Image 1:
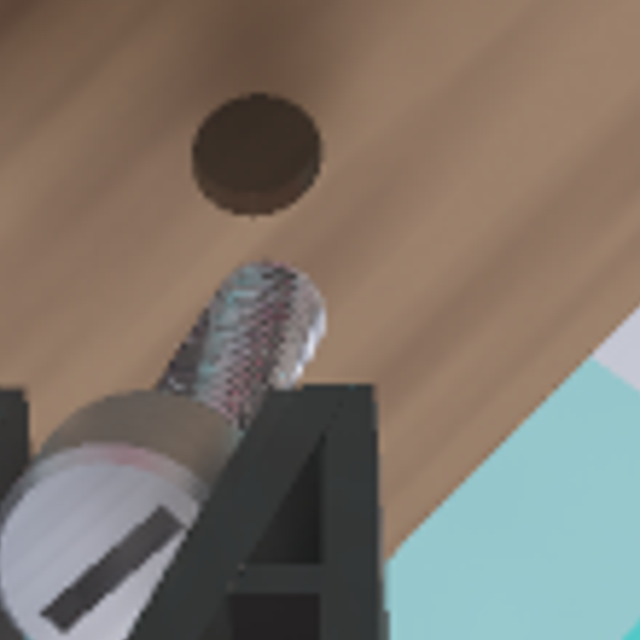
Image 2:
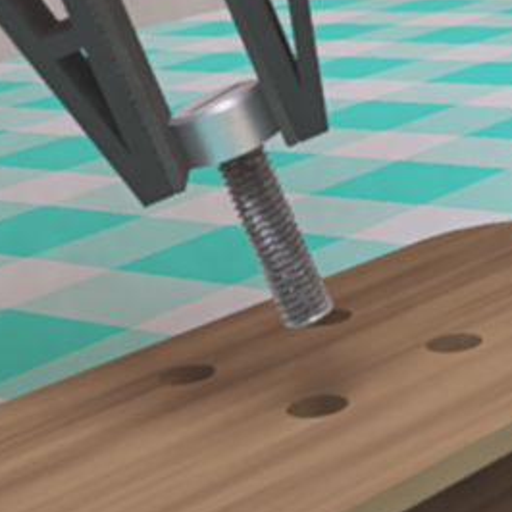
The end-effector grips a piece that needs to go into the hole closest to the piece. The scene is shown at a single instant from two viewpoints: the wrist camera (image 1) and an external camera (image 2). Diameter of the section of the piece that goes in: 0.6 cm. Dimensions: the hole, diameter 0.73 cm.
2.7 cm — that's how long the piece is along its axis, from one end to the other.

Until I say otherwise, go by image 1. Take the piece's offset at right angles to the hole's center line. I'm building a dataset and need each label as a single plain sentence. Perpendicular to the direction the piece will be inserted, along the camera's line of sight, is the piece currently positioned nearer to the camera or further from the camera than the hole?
It is positioned further from the camera.
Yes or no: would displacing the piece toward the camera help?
Yes
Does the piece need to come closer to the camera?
Yes.
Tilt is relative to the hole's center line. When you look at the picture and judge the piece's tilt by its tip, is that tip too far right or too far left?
The tip is too far right.
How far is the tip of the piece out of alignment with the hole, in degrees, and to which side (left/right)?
17 degrees, right
